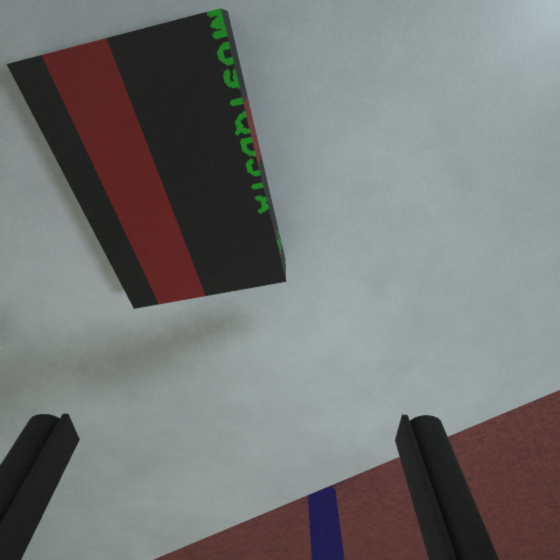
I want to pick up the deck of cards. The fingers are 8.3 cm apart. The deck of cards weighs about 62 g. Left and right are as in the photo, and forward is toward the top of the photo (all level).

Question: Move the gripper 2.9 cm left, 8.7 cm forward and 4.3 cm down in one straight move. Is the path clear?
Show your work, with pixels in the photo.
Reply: Path of the gripper's tip: [237, 426] to [104, 25]
Height above the table: 6.9 cm to 2.5 cm
Nothing is in the way.
Answer: Yes.
